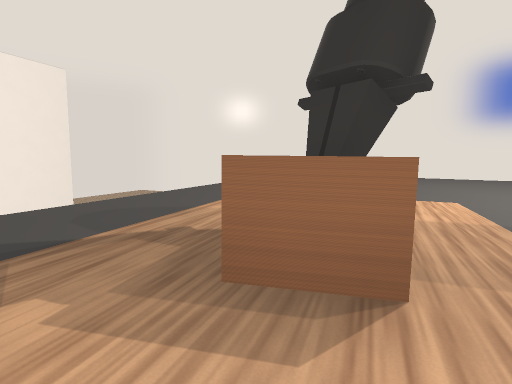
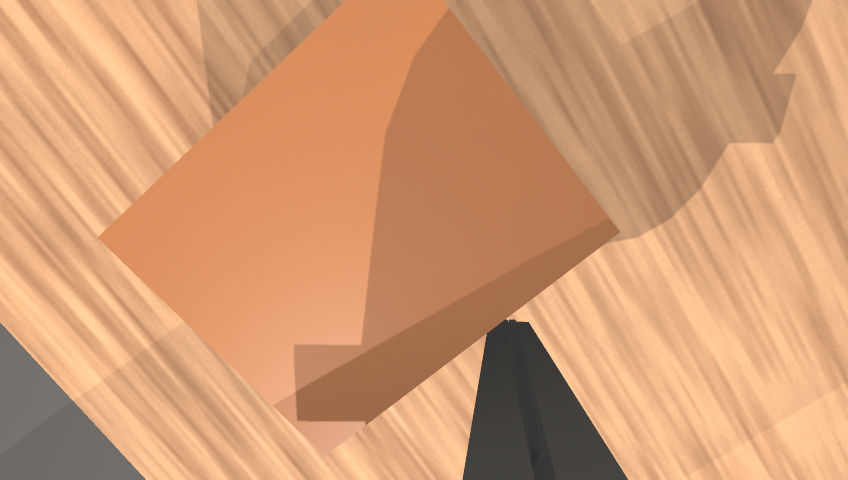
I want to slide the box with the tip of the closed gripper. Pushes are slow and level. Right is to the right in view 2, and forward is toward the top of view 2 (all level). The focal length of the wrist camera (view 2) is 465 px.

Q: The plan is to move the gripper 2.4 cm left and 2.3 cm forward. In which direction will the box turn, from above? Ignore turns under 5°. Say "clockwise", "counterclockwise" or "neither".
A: neither
